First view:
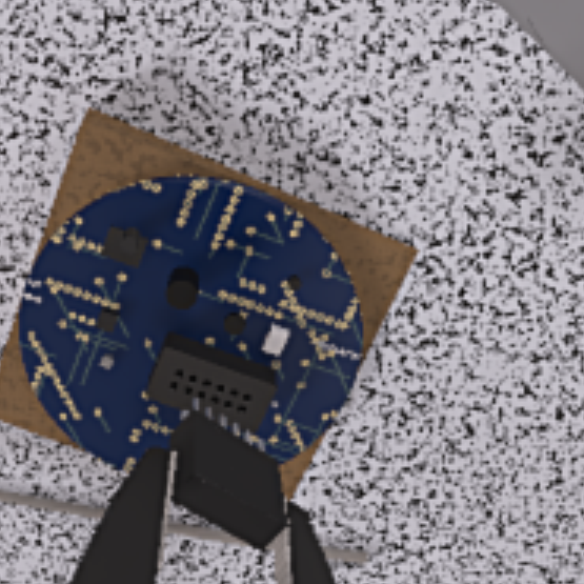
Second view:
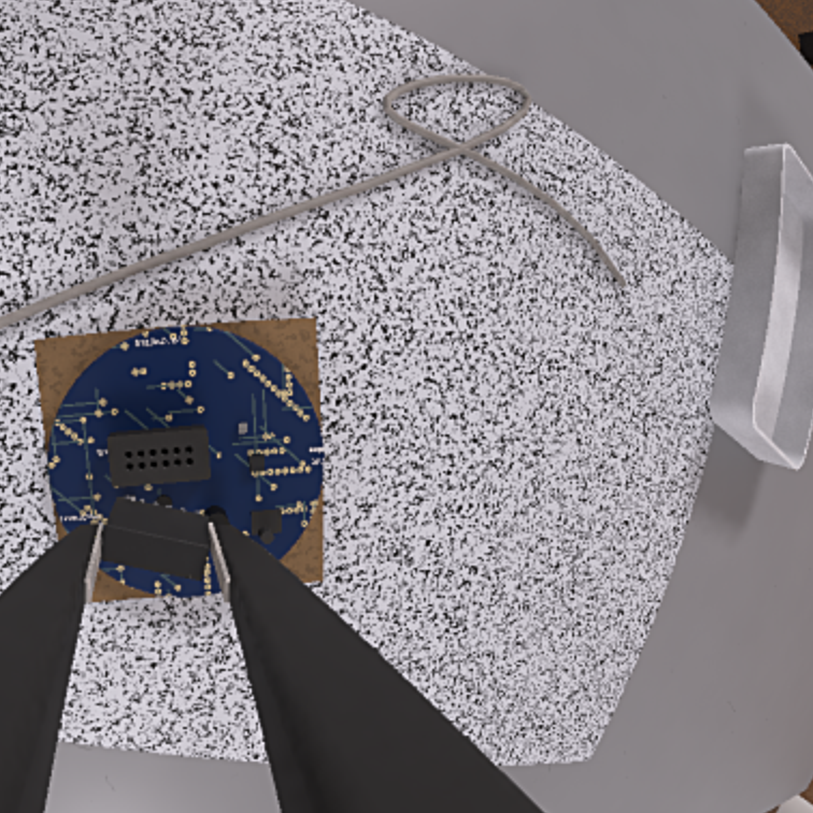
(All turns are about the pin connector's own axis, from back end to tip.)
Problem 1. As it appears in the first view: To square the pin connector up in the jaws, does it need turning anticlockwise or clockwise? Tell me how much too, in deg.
11.3° anticlockwise
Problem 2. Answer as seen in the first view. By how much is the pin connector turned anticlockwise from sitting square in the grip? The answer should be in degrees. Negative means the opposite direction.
-11.3
